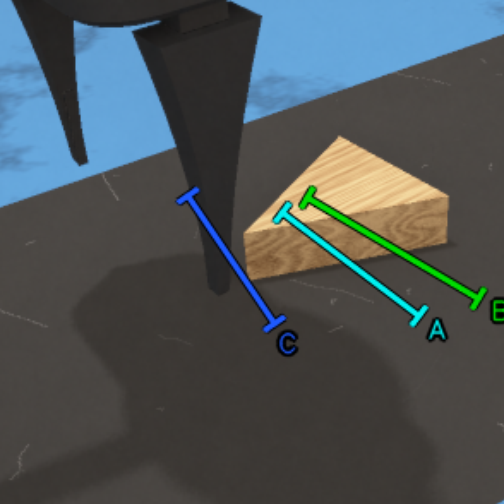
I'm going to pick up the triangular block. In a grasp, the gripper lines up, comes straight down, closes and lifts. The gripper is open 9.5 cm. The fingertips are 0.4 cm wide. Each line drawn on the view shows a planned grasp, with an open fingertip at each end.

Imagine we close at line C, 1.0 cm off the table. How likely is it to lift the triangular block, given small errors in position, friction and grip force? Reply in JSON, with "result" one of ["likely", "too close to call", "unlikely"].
{"result": "unlikely"}
